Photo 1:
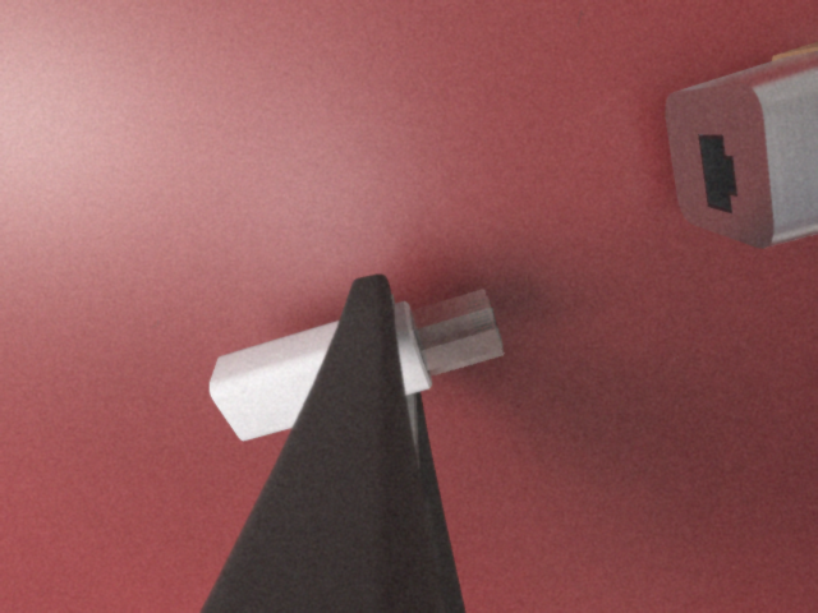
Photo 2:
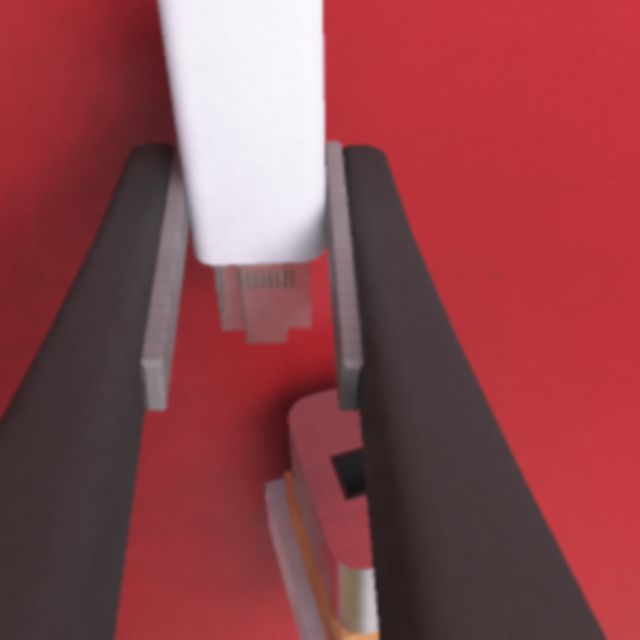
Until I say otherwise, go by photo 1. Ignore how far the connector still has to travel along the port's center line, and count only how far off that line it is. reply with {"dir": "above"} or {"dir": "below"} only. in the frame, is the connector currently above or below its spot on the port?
{"dir": "below"}
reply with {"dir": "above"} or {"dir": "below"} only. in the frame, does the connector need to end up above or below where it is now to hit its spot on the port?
{"dir": "above"}
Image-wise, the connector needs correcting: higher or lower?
Higher
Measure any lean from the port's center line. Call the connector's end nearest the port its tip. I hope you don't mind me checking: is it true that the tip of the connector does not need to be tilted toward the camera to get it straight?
No
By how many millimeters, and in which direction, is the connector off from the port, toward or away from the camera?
4.8 mm away from the camera
